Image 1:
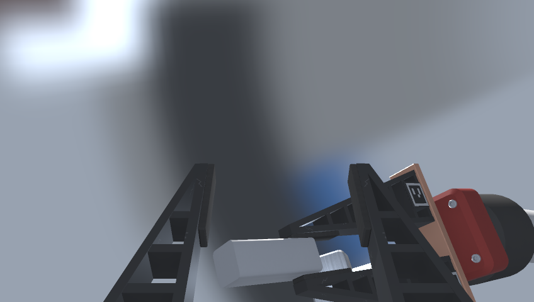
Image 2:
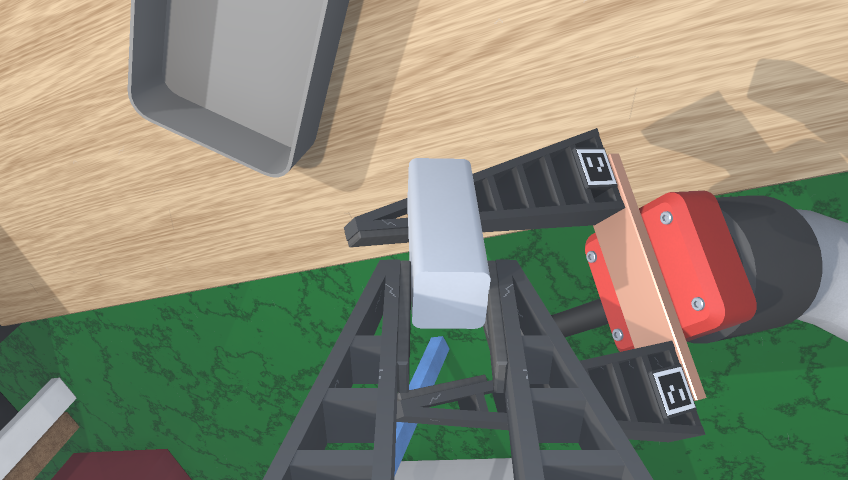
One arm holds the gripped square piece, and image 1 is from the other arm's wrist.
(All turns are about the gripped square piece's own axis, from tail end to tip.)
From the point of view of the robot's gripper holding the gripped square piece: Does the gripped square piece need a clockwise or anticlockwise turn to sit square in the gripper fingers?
anticlockwise
